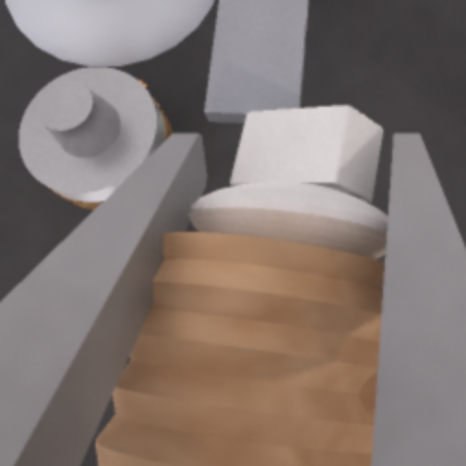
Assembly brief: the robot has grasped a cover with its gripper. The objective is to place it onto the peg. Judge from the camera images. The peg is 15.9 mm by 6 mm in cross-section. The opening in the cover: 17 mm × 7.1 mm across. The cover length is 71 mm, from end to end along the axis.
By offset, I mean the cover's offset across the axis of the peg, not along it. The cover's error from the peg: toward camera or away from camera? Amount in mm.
Toward camera, 7.1 mm.

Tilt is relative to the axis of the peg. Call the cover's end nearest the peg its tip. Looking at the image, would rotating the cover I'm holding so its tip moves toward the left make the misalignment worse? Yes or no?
No

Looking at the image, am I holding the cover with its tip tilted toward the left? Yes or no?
No

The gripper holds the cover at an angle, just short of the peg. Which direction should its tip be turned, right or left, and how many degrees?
Left, 7 degrees

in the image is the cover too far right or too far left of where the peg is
too far right

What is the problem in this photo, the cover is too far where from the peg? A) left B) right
B

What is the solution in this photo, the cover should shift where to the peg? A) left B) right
A

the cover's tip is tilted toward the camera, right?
no

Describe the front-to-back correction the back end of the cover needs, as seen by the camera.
Leaning away from the camera

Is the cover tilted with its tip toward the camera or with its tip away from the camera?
It's tilted 2° with its tip away from the camera.
